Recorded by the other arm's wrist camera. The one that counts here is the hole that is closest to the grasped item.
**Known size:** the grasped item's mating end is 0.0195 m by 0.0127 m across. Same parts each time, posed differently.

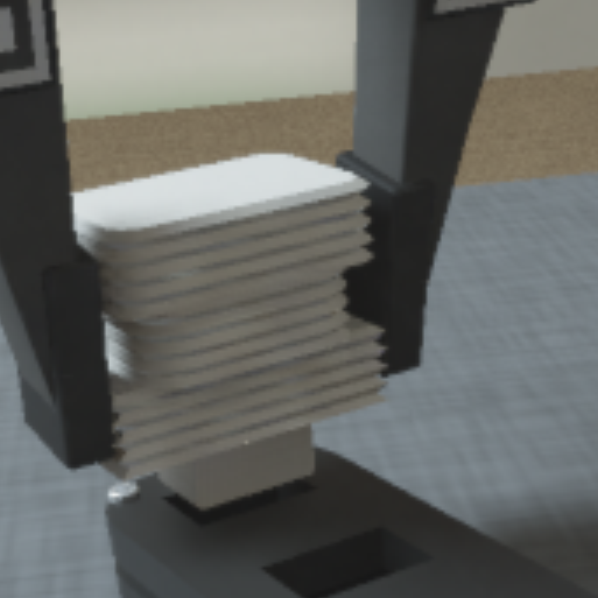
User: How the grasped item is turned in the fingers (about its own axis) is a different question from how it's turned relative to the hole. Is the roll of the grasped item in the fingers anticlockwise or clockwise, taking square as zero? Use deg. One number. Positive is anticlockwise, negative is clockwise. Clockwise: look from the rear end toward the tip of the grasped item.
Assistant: 0
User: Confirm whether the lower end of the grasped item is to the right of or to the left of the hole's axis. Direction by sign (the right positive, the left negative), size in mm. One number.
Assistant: 0
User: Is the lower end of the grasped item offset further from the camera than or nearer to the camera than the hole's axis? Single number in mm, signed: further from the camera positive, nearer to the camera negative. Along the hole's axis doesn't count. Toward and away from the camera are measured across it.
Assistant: 0
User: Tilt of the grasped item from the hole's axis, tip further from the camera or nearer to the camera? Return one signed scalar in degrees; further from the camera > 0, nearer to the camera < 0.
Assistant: 0
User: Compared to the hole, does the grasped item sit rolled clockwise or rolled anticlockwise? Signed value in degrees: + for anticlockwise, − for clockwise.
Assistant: 0
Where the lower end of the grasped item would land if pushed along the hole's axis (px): (239, 493)
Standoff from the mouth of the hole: 2 mm

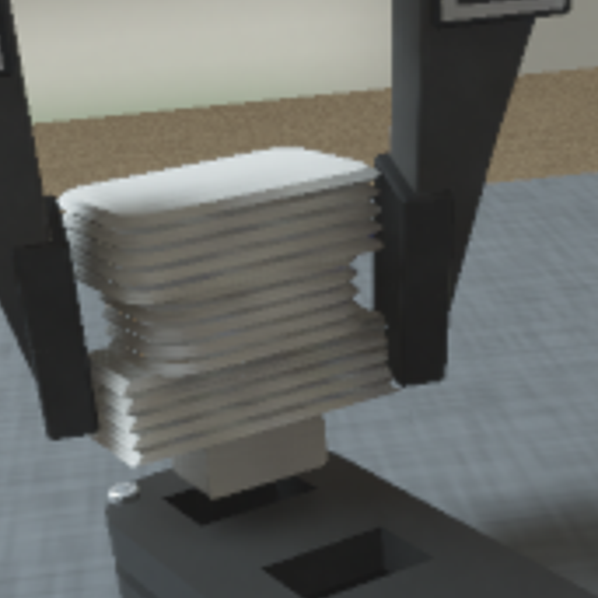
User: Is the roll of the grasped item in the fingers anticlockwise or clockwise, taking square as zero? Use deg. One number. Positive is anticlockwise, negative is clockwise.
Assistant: 18
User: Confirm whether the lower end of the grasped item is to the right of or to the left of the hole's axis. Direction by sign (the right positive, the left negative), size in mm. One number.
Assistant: 2
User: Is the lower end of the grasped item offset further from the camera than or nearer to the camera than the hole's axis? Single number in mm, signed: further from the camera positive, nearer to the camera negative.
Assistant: 2
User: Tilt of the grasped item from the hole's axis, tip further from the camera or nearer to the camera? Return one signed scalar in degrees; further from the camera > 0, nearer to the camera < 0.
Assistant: -1
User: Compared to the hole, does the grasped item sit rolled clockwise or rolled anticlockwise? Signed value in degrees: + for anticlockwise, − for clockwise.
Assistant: -1
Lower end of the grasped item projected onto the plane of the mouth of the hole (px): (252, 487)
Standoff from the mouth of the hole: 3 mm

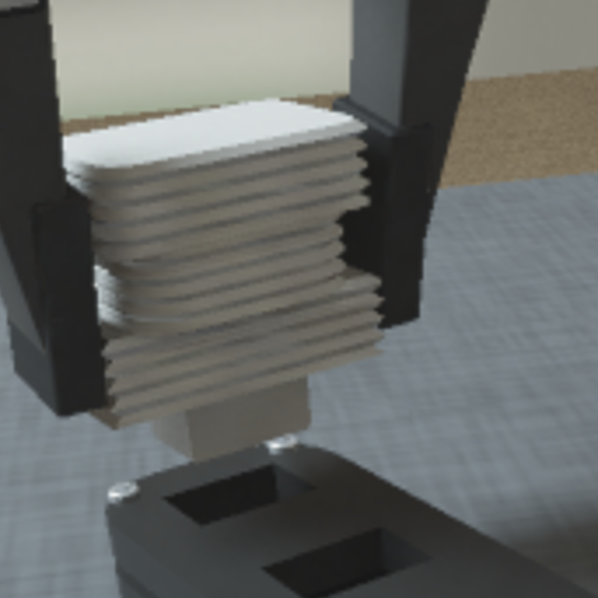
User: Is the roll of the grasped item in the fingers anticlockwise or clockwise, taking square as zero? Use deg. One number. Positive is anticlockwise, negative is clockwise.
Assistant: 0
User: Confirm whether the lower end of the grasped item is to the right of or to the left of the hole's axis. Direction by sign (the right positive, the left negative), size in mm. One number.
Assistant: 0
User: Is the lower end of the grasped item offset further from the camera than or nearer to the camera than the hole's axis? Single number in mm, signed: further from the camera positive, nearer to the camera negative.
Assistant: 0
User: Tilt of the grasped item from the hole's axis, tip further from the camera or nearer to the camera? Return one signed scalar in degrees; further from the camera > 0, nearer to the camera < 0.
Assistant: 0
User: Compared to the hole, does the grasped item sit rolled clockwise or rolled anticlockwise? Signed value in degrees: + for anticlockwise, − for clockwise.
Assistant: 0
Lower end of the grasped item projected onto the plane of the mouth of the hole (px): (239, 493)
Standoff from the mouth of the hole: 9 mm

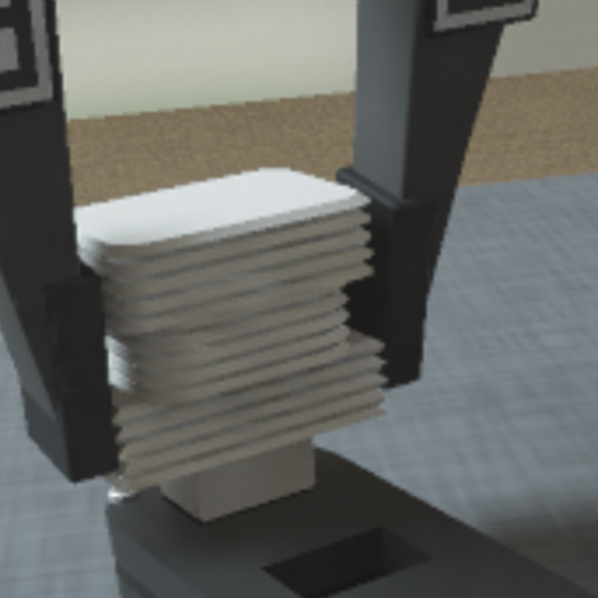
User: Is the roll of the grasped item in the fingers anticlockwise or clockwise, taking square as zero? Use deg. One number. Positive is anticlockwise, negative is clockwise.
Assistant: 0
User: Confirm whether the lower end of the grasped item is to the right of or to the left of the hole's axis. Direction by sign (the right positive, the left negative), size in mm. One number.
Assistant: 0
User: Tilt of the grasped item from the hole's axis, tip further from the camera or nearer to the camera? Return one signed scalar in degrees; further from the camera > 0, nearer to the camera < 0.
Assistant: 0
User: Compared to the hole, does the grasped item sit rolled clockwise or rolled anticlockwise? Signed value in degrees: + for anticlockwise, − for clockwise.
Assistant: 0
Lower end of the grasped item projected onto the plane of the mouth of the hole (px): (238, 493)
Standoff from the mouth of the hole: 0 mm

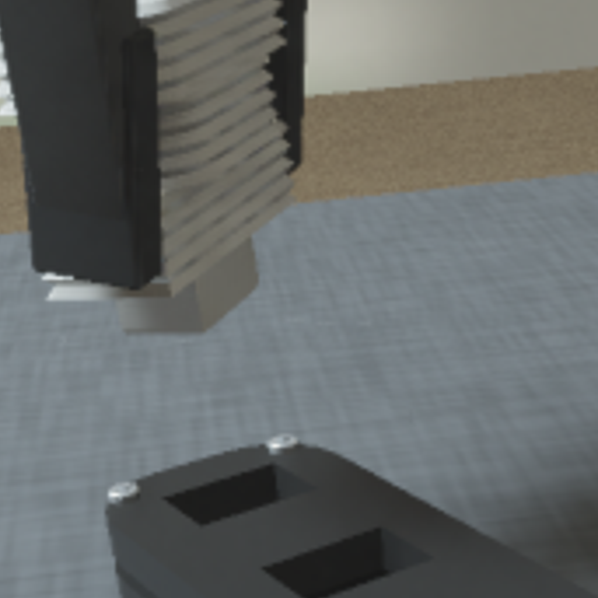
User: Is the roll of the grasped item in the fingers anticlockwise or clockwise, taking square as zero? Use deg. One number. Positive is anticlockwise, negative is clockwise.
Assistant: -1
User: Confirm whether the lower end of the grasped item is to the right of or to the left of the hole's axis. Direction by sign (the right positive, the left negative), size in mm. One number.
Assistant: -3
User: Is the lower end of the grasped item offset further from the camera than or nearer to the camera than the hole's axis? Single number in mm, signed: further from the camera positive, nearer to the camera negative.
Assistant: 6
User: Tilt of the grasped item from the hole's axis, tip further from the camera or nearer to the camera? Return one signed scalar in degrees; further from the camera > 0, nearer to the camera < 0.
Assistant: 0
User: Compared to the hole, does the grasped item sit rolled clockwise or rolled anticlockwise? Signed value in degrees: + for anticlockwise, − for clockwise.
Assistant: 37
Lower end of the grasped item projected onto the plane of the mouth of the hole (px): (214, 479)
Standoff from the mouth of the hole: 26 mm

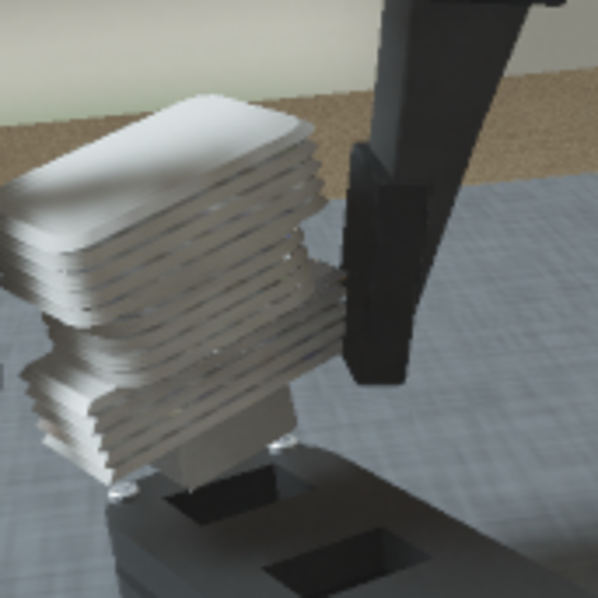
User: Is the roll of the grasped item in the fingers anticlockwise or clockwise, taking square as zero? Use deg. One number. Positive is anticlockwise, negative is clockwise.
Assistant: 25
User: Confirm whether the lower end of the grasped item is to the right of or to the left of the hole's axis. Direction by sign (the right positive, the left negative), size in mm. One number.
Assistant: -2
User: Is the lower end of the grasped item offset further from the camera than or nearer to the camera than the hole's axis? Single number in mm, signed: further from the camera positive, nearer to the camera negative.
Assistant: -4
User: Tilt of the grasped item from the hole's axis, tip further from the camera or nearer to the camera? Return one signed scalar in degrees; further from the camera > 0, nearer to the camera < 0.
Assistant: 8
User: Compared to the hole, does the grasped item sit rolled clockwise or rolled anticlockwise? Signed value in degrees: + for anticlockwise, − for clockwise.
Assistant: 5
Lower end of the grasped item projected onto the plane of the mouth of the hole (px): (227, 505)
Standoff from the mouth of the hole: 9 mm

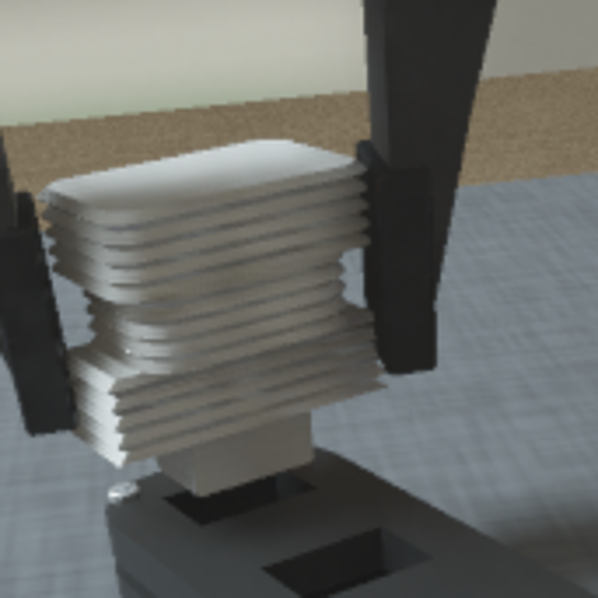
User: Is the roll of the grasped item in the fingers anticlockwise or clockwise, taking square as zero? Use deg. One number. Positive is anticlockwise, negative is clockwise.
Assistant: 22
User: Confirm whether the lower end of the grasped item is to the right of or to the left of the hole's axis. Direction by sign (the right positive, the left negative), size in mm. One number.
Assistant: 0
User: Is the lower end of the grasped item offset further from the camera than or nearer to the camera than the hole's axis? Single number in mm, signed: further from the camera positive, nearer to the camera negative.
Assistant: 0
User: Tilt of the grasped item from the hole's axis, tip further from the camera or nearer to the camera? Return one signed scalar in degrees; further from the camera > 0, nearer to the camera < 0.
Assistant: 0
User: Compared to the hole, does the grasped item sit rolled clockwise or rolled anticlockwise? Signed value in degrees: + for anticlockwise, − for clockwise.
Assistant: 0
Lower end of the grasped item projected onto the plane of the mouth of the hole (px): (239, 493)
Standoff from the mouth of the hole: 4 mm

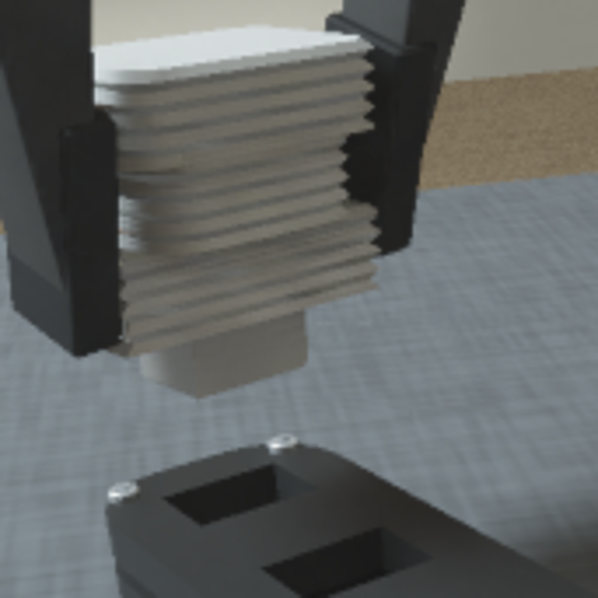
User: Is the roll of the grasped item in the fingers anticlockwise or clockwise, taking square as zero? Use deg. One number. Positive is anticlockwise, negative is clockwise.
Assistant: 0
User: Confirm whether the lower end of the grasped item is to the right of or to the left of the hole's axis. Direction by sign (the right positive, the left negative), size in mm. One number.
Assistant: 0
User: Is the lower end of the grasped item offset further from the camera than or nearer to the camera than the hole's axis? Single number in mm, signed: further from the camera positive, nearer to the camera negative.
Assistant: -2
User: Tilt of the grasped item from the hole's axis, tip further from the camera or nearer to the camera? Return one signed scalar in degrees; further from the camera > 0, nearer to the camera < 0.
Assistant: -1
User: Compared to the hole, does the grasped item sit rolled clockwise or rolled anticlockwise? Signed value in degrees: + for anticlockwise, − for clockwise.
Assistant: 9
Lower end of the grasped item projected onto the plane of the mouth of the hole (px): (240, 499)
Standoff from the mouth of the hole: 19 mm
